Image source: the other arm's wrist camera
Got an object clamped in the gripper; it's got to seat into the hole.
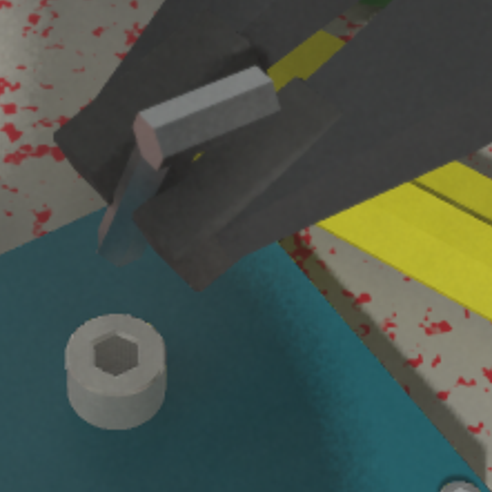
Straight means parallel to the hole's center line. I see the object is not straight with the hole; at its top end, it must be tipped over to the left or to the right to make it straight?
It must be tipped to the left.
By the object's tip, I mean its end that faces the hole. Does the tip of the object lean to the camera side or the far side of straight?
It leans to the far side, by 18°.
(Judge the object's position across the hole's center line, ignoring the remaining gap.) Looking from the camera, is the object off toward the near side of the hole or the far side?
Far side
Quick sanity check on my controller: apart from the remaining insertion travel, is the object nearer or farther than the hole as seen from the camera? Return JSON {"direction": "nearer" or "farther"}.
{"direction": "farther"}
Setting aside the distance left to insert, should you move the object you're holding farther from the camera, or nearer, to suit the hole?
Nearer
